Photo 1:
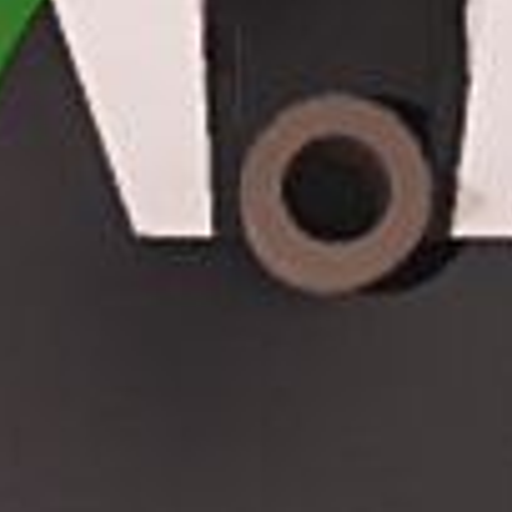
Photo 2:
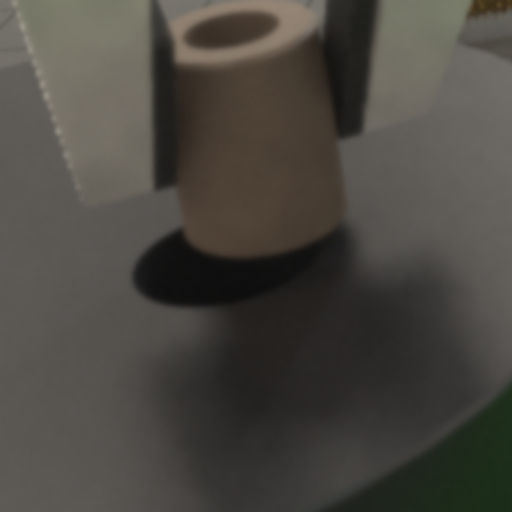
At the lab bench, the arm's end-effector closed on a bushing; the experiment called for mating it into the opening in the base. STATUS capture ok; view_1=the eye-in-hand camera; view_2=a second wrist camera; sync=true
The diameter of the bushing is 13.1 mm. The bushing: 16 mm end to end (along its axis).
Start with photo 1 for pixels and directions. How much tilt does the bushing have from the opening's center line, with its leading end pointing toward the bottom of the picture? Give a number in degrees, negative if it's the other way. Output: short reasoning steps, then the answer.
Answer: Leading end at [327, 206]
10 mm back along its center line: [333, 195]
If it were straight, that would be at [338, 197]
The difference has a component of 1.2 px toward the top of the picture
At about 14.18 px/mm, that's 1.2 / 14.18 = 0.1 mm
Its tail end leans asin(0.1 / 10) = 1° that way, so its leading end points toward the bottom of the picture
Final answer: 1
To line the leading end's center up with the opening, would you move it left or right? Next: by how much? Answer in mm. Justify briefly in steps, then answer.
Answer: Leading end at [327, 206], opening at [378, 194]
Gap along the axis ≈ 1.8 mm
Pushed straight in, it lands at [326, 207]
Its miss has a component of 52.1 px left
Scale that way ≈ 13.03 px/mm
Offset = 52.1 / 13.03 = 4.0 mm
Final answer: right, 4.0 mm
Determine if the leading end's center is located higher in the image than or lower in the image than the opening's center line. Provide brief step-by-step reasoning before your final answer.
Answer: Leading end at [327, 206], opening at [378, 194]
Gap along the axis ≈ 1.8 mm
Pushed straight in, it lands at [326, 207]
Its miss has a component of 13.2 px toward the bottom of the picture
Scale that way ≈ 13.04 px/mm
Offset = 13.2 / 13.04 = 1.0 mm
Final answer: lower
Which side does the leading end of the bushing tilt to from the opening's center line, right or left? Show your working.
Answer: Leading end at [327, 206]
10 mm back along its center line: [333, 195]
If it were straight, that would be at [338, 197]
The difference has a component of 5.2 px left
At about 14.17 px/mm, that's 5.2 / 14.17 = 0.4 mm
Its tail end leans asin(0.4 / 10) = 2° that way, so its leading end points right
Final answer: right
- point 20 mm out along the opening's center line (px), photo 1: [408, 173]
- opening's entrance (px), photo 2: [227, 256]
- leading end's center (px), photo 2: [266, 215]
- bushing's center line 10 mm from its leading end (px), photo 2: [244, 100]
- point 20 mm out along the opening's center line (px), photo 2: [169, 22]
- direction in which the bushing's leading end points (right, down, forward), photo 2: [0.18, 0.89, 0.41]
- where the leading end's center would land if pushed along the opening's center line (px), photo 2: [270, 235]
